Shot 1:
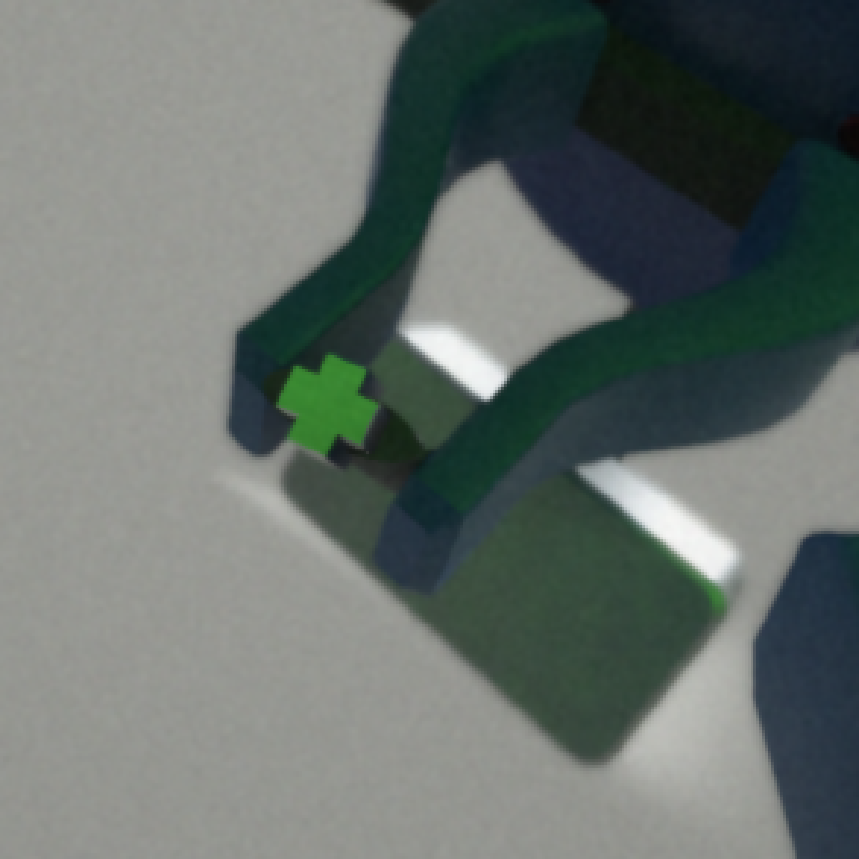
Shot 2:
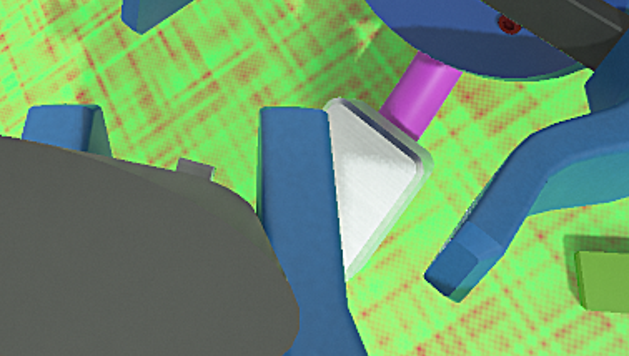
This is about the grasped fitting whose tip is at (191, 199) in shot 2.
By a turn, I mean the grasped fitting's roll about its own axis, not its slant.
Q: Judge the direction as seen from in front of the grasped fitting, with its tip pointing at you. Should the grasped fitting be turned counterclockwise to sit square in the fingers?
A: no
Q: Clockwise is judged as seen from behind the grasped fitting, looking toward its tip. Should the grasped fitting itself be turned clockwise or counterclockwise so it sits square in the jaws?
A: counterclockwise
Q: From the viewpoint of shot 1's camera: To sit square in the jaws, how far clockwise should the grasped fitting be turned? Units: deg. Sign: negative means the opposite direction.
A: 13.9
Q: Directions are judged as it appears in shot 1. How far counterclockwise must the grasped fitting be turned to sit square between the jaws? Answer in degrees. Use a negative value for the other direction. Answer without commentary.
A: -13.9
